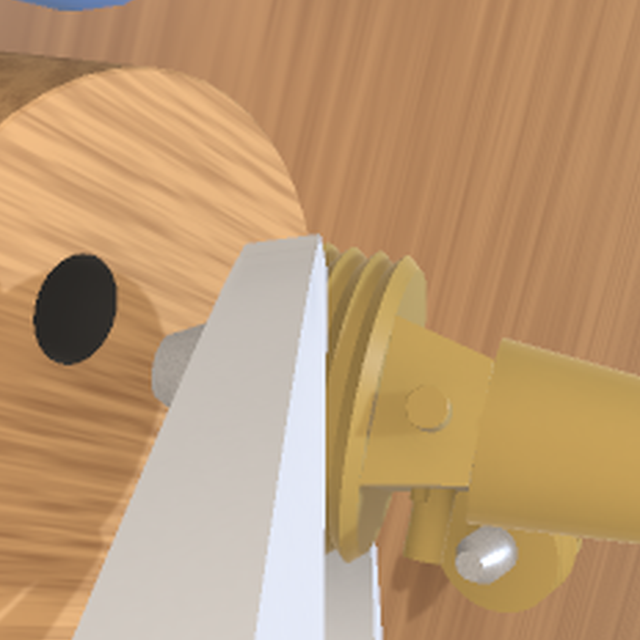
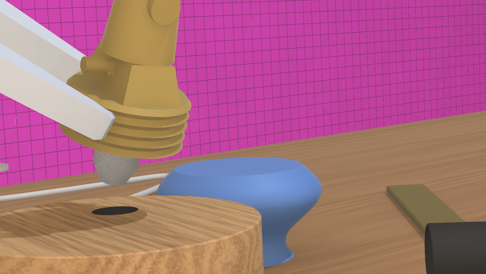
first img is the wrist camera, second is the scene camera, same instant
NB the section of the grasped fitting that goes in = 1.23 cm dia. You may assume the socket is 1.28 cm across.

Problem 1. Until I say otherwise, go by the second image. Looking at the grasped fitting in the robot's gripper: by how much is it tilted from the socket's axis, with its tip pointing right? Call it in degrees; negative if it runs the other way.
-13.4
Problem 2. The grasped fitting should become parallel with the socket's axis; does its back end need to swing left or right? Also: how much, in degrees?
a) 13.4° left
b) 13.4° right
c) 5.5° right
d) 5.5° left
a
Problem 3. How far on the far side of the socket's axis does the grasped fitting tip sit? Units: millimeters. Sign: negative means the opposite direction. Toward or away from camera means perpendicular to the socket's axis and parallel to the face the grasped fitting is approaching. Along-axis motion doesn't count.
-6.8
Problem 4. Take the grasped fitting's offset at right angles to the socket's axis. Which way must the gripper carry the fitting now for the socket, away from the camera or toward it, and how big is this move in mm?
Away from the camera, 6.8 mm.
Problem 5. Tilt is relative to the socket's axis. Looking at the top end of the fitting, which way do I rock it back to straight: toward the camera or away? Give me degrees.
Away from the camera, 14.4°
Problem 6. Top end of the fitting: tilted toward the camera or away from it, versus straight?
Toward
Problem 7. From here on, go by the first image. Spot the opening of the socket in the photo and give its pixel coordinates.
(77, 309)
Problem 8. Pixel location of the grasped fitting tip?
(164, 366)
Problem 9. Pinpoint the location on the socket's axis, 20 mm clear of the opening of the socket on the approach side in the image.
(214, 350)
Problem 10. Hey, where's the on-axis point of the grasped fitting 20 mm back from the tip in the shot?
(337, 401)
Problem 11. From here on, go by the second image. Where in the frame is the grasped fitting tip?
(112, 180)
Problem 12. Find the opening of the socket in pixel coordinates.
(115, 210)
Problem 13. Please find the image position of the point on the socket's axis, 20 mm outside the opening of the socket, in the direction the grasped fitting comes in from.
(110, 138)
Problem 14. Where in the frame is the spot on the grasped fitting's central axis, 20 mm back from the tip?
(126, 110)
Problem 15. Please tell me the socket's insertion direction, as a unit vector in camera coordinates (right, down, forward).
[0.04, 0.99, 0.12]
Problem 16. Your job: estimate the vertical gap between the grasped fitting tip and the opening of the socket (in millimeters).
9.6
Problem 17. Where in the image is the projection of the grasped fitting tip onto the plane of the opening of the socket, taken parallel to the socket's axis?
(114, 215)
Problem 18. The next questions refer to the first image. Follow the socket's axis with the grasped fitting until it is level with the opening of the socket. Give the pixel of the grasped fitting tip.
(103, 347)
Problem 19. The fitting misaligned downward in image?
Yes
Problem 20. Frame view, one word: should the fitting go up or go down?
up
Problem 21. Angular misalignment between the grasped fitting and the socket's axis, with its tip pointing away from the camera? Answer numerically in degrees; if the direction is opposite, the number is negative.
-18.8
